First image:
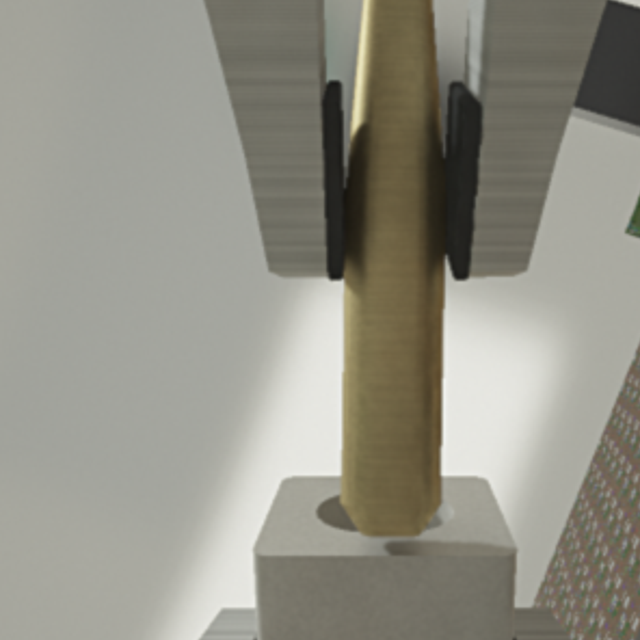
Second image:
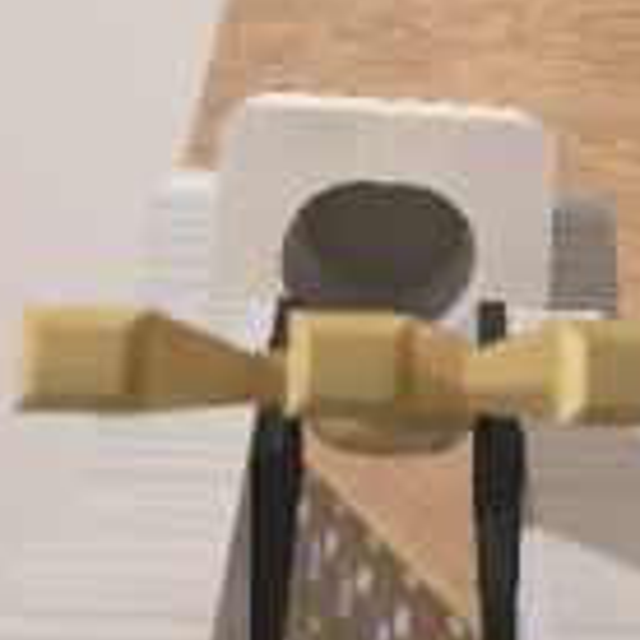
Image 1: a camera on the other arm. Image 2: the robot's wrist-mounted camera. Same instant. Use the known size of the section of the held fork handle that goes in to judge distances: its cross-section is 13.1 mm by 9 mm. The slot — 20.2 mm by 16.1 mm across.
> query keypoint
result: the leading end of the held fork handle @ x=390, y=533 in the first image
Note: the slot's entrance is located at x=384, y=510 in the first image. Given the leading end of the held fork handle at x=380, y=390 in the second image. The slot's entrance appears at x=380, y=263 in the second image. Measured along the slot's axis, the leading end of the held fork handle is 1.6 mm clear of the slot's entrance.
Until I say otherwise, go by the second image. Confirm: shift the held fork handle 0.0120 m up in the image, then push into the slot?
No. Tilt the held fork handle's rear end 13° down in the image, pivoting on its leading end. Twist it 2° clockwise, as seen from its rear end. Then make that move, and slide it straight in.

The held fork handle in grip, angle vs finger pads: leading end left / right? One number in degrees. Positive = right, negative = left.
-1

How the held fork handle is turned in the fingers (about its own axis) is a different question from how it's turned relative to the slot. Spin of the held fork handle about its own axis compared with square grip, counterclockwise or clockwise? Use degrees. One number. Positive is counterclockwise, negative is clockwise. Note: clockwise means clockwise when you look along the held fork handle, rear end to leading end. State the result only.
0
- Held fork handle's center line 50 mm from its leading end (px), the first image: x=396, y=145
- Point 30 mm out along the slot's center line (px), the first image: x=384, y=304
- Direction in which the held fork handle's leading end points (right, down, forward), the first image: [-0.01, 1.00, 0.01]
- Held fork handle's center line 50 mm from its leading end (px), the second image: x=393, y=387
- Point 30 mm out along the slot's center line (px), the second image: x=376, y=319
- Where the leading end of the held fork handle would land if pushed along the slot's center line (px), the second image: x=380, y=386
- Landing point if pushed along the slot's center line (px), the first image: x=390, y=545

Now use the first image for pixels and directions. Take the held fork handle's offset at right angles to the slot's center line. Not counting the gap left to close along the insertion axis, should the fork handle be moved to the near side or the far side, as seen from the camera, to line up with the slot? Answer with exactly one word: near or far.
far

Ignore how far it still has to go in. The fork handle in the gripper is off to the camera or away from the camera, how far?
To the camera, 12.0 mm.
